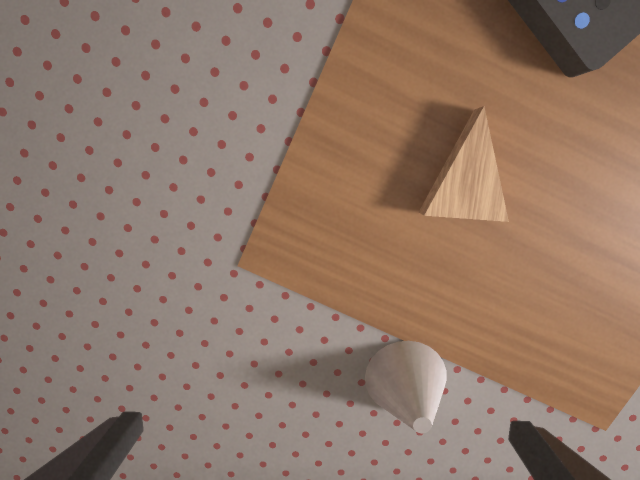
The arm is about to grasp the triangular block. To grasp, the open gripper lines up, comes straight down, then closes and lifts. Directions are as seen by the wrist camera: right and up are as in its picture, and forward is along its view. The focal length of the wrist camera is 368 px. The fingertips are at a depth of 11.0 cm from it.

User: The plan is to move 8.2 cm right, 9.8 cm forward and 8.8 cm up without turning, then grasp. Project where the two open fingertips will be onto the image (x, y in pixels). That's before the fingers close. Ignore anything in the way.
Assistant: [371, 181] and [565, 183]

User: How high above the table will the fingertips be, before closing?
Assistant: 0.8 cm

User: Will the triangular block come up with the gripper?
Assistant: Yes.

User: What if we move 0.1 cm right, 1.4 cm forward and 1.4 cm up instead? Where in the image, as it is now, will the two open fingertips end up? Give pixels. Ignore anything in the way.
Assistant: [166, 359] and [490, 366]

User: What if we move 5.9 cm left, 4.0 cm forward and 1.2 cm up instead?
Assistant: [46, 343] and [312, 349]
